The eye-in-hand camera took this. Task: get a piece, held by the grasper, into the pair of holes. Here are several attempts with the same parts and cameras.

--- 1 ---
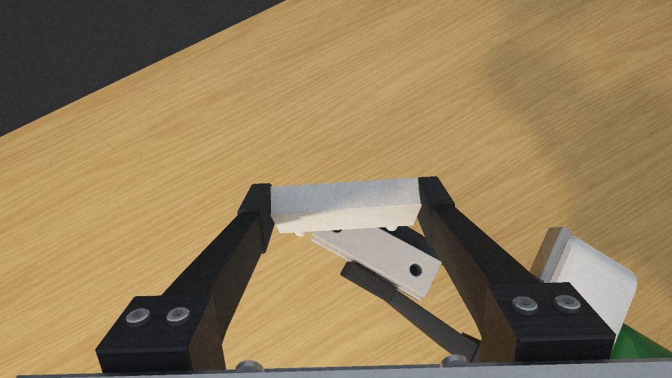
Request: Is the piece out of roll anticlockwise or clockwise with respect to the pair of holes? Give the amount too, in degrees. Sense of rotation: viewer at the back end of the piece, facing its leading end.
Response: 32 degrees anticlockwise
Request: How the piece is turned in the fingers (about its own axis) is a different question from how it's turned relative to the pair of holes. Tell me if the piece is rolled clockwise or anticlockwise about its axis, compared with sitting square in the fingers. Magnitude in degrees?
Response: 1 degree anticlockwise
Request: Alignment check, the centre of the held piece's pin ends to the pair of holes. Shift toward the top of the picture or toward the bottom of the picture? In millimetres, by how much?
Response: 8.0 mm down
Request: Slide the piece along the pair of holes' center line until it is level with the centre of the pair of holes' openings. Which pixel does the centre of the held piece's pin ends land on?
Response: (346, 230)
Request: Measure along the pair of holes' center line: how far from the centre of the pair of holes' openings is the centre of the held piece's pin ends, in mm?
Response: Can't tell exactly when looking along the axis: probably 2 to 23 mm. A look from the side would help.

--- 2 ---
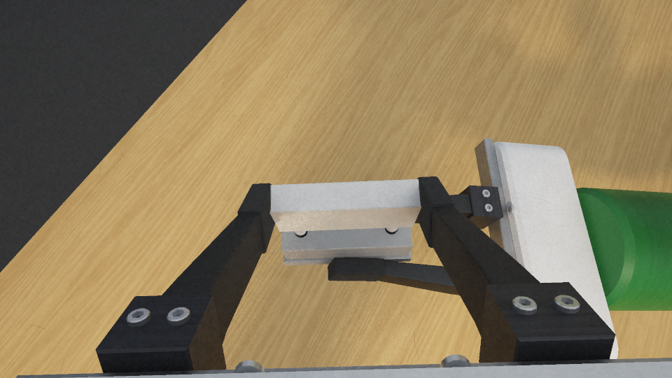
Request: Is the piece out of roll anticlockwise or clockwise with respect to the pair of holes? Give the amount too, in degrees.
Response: 0 degrees
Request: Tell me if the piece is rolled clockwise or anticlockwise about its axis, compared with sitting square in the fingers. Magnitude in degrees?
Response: 0 degrees
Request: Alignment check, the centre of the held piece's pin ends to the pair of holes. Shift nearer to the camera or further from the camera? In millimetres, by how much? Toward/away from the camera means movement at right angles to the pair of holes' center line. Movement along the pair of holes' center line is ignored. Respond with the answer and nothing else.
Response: 0.0 mm
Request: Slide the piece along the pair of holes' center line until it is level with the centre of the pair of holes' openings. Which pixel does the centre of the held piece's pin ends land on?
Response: (346, 229)
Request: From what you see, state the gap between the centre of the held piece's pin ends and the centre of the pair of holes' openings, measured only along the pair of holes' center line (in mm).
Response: 1.7

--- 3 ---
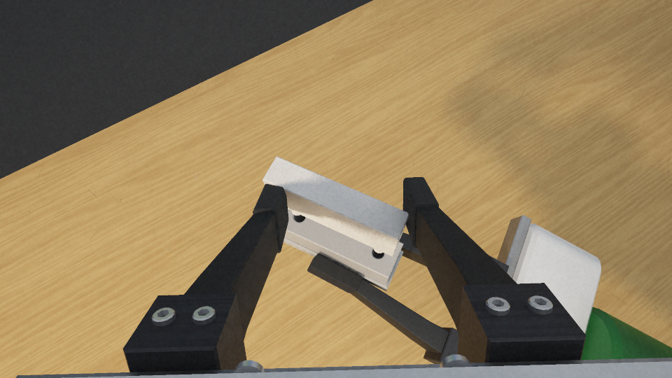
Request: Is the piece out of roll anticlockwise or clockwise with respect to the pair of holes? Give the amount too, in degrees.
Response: 0 degrees
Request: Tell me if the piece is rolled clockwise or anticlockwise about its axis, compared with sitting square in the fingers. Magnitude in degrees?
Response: 28 degrees clockwise
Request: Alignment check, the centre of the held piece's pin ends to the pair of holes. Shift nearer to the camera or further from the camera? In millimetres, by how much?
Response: 0.0 mm
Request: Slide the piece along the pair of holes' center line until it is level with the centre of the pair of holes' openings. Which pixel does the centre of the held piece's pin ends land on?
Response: (338, 233)
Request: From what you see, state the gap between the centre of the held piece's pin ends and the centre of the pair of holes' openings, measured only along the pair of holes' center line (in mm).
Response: 8.0

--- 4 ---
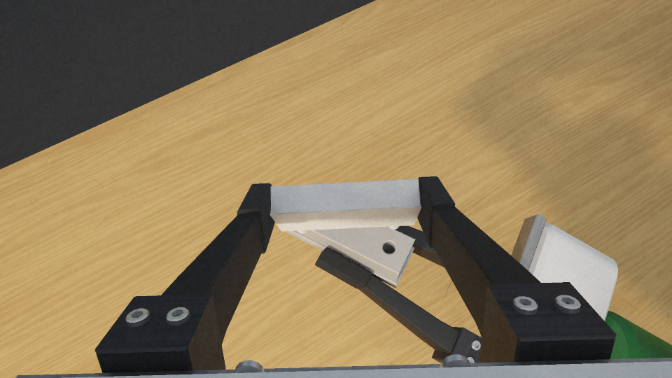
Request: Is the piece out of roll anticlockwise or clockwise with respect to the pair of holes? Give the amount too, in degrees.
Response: 29 degrees anticlockwise
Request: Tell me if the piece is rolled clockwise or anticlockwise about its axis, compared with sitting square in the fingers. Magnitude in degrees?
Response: 0 degrees
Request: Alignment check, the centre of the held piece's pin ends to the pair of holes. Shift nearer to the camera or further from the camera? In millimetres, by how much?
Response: 0.0 mm
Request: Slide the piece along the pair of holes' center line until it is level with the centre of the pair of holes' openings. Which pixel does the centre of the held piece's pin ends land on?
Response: (348, 227)
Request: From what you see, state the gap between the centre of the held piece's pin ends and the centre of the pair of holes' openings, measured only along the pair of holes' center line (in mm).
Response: 2.0

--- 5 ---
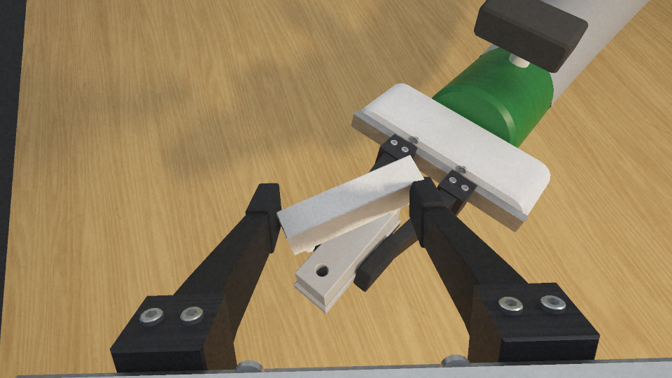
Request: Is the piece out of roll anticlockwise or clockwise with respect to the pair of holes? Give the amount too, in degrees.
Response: 26 degrees clockwise
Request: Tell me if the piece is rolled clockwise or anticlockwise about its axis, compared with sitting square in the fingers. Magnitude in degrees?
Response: 23 degrees anticlockwise
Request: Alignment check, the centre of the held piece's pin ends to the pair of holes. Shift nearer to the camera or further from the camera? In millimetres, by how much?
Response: 0.0 mm
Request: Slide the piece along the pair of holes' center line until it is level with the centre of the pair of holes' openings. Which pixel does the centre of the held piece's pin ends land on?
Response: (350, 237)
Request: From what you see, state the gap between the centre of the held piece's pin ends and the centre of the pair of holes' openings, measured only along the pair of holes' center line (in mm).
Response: 11.3
